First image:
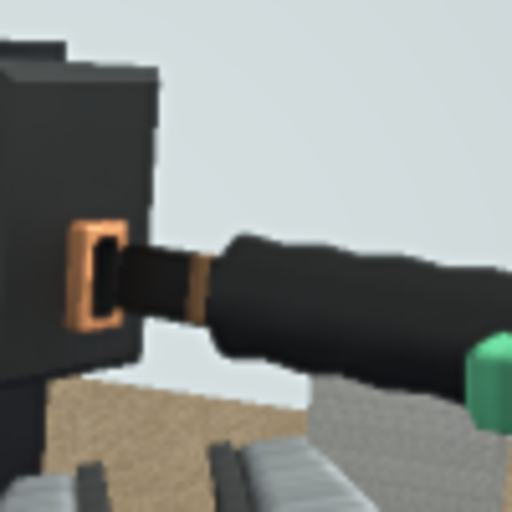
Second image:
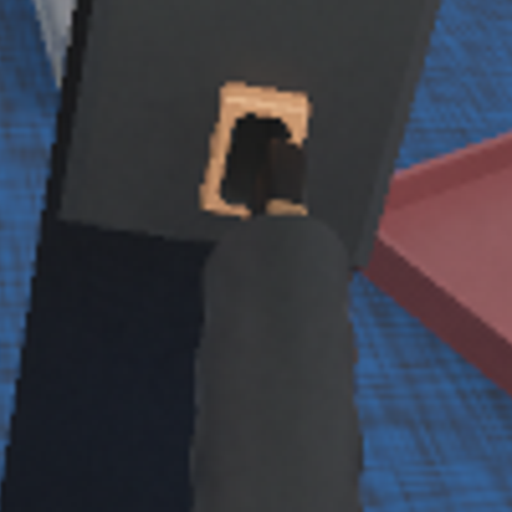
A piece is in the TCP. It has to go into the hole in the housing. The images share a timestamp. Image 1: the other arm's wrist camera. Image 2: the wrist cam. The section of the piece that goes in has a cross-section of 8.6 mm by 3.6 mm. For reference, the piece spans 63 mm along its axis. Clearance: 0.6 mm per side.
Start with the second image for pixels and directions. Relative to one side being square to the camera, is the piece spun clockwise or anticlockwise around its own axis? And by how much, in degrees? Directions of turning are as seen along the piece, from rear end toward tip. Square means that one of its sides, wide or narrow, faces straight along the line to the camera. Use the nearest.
clockwise, 14.9 degrees
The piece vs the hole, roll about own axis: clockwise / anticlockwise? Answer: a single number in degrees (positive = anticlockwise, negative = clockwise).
-3.8
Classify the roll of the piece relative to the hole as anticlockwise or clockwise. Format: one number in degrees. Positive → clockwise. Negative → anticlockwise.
+3.8
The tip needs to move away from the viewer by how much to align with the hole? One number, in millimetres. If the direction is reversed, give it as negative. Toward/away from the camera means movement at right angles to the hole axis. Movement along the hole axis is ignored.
0
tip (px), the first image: (125, 276)
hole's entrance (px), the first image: (105, 277)
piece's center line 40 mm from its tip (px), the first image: (421, 327)
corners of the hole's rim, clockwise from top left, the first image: (95, 239), (119, 236), (115, 315), (90, 319)
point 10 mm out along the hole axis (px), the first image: (171, 289)
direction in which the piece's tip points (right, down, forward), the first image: [-0.74, -0.17, 0.65]
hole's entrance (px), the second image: (254, 162)
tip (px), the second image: (276, 174)
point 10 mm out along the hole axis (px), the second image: (252, 224)
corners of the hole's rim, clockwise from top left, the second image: (238, 114), (289, 123), (269, 209), (219, 201)
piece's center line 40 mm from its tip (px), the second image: (276, 486)
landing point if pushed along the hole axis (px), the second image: (276, 164)
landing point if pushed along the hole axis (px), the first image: (115, 275)
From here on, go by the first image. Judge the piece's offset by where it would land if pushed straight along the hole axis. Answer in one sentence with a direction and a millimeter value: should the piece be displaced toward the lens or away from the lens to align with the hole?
It should be displaced 2 mm toward the lens.
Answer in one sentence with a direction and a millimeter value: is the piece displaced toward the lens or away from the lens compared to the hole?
It is displaced 2 mm away from the lens.
